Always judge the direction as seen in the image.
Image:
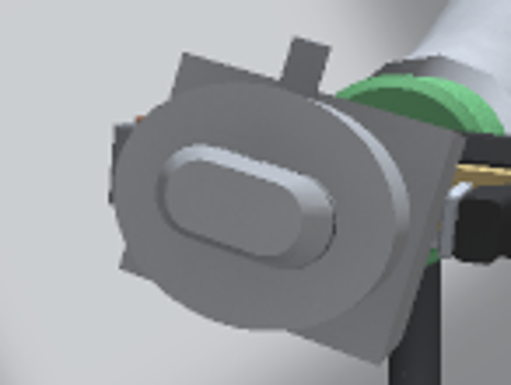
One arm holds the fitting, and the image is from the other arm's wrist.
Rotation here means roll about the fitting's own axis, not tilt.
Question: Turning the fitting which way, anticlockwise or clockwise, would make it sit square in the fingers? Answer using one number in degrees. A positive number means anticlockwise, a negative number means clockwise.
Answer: +11
